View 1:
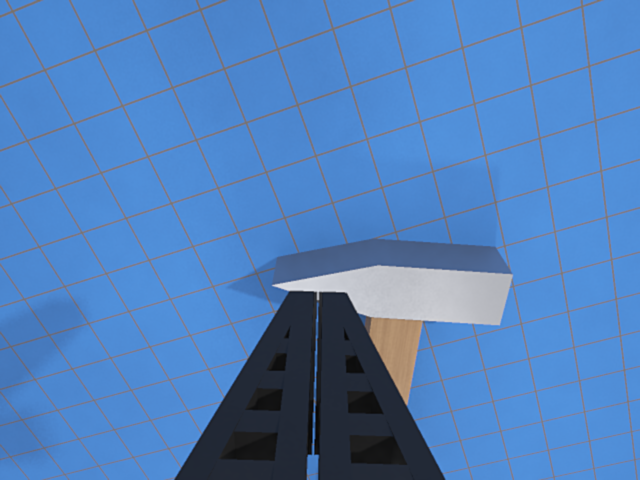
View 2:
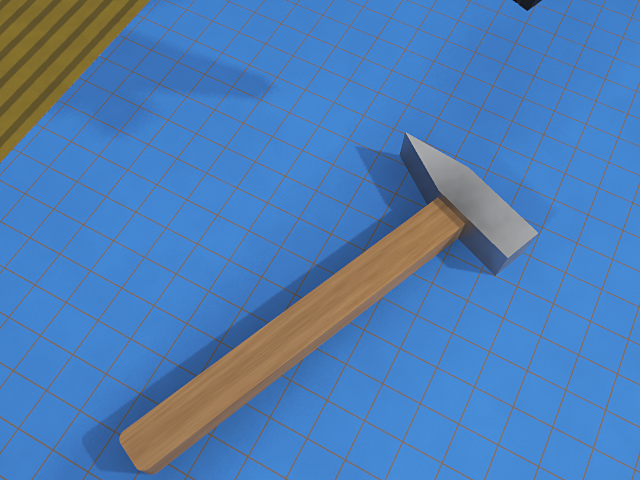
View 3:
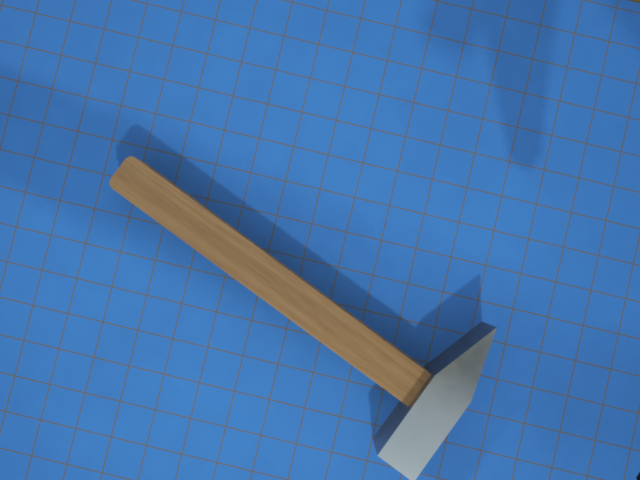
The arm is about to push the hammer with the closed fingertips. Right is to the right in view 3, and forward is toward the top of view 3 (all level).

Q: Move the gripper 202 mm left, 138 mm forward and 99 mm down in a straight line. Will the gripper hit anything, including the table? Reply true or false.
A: true
